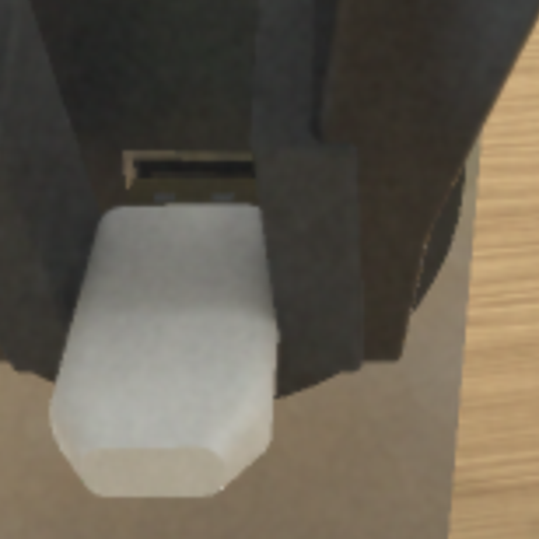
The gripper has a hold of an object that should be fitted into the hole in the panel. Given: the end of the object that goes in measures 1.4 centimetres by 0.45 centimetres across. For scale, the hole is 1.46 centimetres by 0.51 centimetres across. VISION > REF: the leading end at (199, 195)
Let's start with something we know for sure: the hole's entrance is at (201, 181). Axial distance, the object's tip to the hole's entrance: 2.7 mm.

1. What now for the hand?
It's lined up and straight, so guide it straight in.

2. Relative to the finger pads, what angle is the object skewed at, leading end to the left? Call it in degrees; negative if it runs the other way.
1
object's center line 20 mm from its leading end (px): (181, 301)
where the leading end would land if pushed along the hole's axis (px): (201, 182)
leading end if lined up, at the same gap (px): (198, 193)
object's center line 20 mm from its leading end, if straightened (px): (177, 298)
